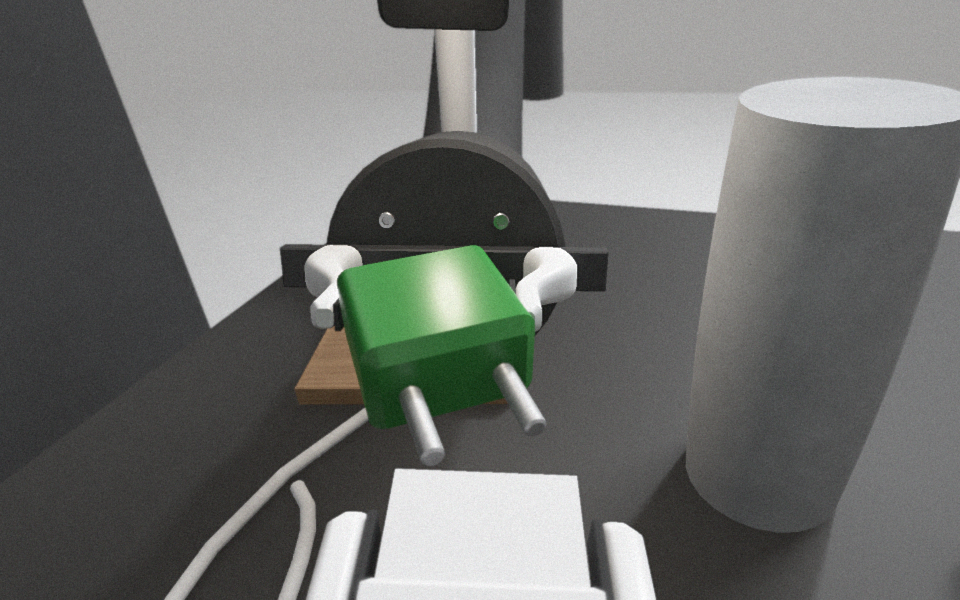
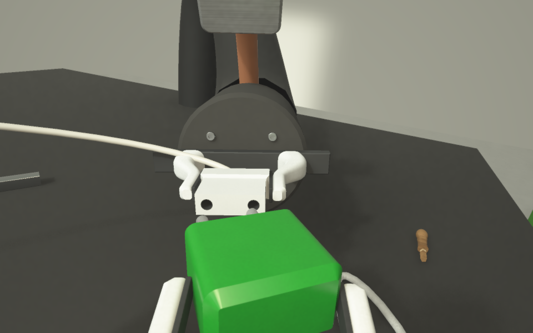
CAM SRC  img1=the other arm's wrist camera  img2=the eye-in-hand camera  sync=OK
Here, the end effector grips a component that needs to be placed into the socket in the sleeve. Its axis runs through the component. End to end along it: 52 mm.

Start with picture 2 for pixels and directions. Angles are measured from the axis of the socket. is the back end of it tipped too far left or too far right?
right
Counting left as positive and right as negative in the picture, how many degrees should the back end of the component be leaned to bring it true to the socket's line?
21°
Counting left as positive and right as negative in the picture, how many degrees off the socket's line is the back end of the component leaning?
-21°
